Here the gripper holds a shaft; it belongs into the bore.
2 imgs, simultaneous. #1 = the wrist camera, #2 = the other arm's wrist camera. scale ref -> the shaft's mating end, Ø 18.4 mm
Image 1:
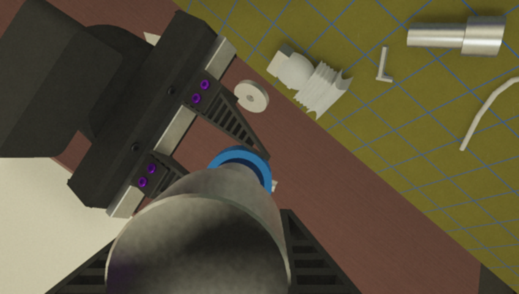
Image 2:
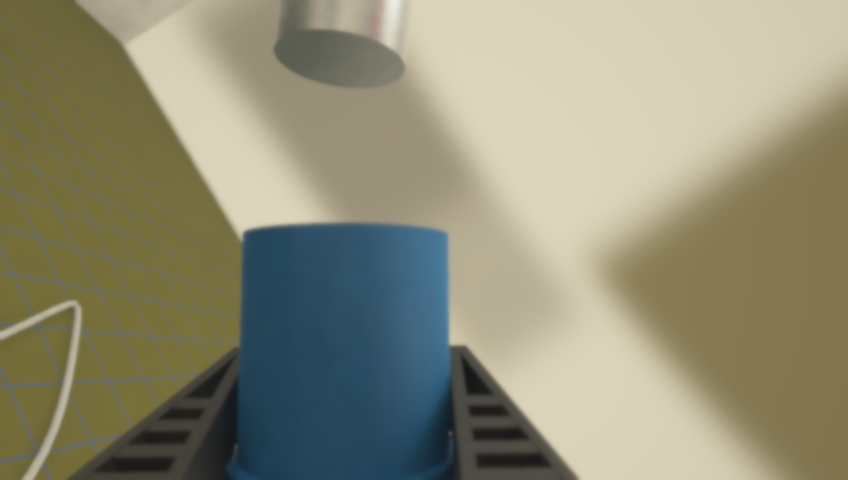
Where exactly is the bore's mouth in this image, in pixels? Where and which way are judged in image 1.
[237, 184]
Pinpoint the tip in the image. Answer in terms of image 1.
[232, 190]
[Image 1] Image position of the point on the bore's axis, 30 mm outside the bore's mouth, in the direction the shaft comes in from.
[233, 198]
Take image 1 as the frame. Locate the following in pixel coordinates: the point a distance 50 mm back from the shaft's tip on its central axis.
[207, 257]
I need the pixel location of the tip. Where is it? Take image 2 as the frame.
[340, 62]
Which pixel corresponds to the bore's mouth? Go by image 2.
[348, 235]
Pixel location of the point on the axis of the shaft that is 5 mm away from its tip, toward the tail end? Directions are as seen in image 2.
[344, 28]
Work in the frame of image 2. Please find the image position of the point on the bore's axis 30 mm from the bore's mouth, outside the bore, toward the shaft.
[349, 29]
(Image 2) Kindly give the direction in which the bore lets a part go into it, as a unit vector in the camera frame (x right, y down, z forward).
[0.01, 0.99, -0.10]
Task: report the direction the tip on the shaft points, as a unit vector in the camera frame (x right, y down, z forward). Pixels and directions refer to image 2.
[-0.08, 0.99, -0.12]
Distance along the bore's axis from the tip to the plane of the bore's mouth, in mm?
24.6 mm
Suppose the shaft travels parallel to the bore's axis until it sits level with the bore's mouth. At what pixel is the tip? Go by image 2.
[339, 234]
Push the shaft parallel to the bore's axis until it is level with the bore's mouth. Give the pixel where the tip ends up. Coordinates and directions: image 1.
[236, 181]
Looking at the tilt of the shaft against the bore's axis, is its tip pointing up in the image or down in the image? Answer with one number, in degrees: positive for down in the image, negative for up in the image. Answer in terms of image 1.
-5
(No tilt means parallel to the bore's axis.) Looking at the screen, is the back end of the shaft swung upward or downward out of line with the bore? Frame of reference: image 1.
downward
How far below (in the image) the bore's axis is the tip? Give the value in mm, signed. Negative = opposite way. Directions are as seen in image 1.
-1.5
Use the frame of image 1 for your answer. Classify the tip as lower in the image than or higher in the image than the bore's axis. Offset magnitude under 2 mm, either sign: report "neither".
neither
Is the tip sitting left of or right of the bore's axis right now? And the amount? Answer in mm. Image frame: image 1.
left, 0.4 mm
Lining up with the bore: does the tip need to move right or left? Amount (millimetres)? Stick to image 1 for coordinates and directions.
right, 0.4 mm
